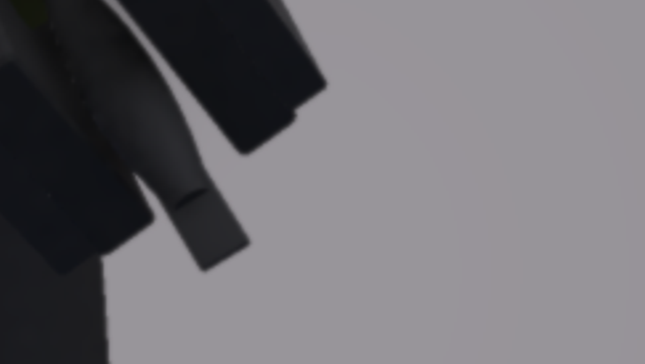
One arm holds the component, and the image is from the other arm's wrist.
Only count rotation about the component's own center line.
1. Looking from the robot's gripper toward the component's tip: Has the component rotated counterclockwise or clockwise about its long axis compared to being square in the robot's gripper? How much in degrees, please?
counterclockwise, 8 degrees
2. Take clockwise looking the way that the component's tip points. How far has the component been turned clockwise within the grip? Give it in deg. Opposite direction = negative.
-8
